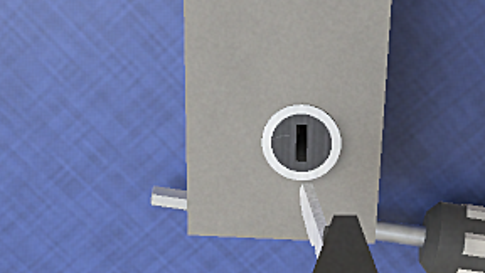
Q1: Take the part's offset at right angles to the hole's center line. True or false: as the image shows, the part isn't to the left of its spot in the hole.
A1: True
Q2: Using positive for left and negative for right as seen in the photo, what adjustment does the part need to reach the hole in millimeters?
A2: +2 mm
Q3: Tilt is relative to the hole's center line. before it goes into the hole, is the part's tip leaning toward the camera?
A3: yes
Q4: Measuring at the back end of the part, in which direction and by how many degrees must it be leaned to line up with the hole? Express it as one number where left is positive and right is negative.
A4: +11°
